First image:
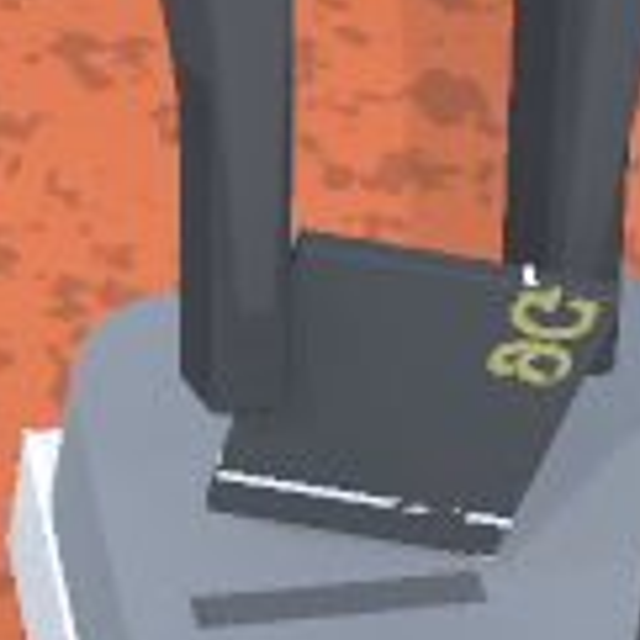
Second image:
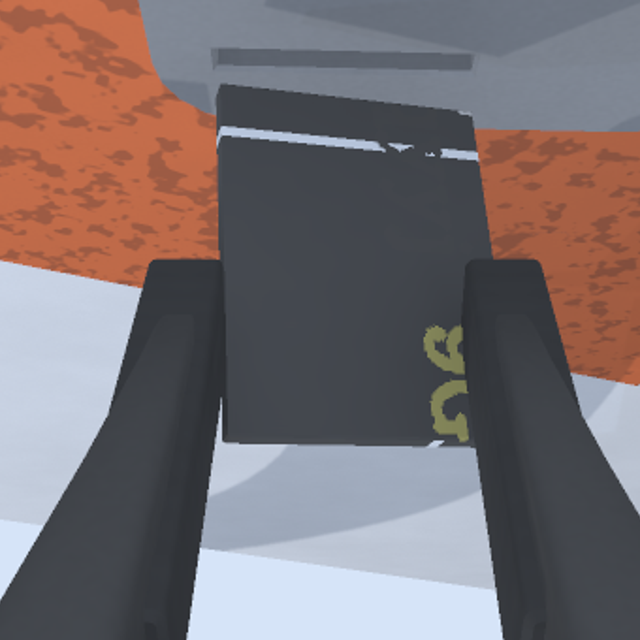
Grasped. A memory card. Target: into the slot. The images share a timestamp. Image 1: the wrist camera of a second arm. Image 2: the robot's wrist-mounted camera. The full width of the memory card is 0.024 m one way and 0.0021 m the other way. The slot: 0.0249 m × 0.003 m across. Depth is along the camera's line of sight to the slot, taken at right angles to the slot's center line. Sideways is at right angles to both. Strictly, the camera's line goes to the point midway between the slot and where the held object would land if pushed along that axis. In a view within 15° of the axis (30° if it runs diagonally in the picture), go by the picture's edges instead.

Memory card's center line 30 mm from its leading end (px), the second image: (373,418)
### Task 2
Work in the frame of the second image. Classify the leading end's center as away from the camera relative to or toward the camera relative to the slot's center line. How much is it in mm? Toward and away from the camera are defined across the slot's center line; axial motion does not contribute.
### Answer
Toward, 3 mm
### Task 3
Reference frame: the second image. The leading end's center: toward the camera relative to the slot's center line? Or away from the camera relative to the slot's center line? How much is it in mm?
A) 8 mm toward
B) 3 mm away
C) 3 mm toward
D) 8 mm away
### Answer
C
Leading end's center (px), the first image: (349,525)
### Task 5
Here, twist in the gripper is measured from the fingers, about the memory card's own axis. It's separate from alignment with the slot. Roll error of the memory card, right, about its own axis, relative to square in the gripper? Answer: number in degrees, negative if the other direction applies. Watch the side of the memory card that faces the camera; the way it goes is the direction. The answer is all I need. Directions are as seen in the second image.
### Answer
17
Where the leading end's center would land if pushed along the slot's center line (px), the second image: (347,46)
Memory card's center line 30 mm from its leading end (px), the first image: (453,282)
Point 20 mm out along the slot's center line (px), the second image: (344,250)
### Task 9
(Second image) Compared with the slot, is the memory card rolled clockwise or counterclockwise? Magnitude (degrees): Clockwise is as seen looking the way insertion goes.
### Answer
Clockwise, 15 degrees
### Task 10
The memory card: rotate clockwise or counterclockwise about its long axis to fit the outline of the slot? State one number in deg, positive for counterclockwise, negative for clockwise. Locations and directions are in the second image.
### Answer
15
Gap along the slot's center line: 6 mm
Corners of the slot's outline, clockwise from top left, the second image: (215,50), (475,56), (471,74), (217,68)
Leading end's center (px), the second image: (346,103)
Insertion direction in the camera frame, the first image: [-0.08, 0.60, 0.79]
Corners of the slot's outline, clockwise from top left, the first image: (193,594), (479,567), (489,597), (201,625)
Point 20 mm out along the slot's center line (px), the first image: (391,455)
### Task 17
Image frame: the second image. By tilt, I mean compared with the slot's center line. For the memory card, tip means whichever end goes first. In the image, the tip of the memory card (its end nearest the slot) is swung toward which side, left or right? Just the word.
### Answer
left
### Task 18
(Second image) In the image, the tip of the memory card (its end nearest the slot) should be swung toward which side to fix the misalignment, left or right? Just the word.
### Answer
right
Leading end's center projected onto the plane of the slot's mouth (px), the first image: (335,568)
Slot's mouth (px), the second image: (345,62)
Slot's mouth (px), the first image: (342,596)
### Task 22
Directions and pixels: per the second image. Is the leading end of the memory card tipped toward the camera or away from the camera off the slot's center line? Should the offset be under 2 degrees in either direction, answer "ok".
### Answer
ok
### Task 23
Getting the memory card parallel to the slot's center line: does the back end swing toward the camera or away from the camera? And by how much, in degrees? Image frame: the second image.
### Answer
Away, 1 degree
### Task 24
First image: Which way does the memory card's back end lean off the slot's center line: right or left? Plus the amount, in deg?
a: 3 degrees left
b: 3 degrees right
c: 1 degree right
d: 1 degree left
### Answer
b
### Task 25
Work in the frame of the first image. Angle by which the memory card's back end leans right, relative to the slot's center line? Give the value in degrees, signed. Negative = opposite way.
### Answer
3
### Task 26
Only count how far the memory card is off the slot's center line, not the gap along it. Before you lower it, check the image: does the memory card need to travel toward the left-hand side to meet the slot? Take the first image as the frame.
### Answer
No
